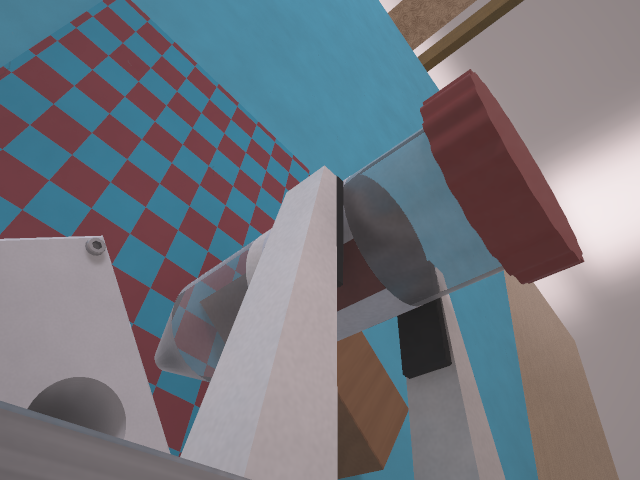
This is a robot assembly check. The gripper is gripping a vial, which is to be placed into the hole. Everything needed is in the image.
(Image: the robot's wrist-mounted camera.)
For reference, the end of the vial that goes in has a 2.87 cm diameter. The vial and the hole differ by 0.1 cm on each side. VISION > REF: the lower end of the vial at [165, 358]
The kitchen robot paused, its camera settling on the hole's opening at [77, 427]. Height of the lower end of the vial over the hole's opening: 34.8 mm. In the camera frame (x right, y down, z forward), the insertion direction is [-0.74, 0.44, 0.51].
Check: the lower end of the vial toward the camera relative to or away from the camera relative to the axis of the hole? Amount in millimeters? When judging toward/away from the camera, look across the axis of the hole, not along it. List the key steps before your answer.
Tip at [165, 358], hole at [77, 427]
Gap along the axis ≈ 34.8 mm
Pushed straight in, it lands at [107, 390]
Its miss has a component of 42.9 px away from the camera
Scale that way ≈ 3.33 px/mm
Offset = 42.9 / 3.33 = 12.9 mm
=> away, 12.9 mm
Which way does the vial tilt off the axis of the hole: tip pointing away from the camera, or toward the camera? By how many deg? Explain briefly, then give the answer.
Tip at [165, 358]
50 mm back along its center line: [285, 294]
If it were straight, that would be at [285, 294]
The difference has a component of 0.0 px away from the camera
At about 2.7 px/mm, that's 0.0 / 2.7 = 0.0 mm
Its tail end leans asin(0.0 / 50) = 0° that way
=> 0°
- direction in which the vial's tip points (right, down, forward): [-0.74, 0.44, 0.51]
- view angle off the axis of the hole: 24°
